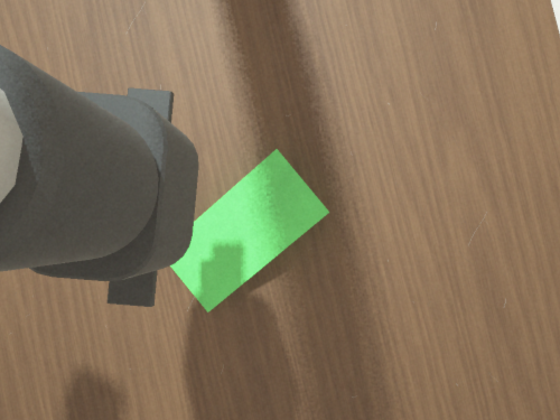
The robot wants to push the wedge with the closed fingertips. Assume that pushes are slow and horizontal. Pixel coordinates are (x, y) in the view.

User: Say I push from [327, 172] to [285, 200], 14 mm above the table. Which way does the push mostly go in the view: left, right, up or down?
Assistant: left

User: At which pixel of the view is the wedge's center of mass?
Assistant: [258, 219]

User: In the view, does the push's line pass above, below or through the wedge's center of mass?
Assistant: Through it

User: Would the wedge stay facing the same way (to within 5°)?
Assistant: Yes.
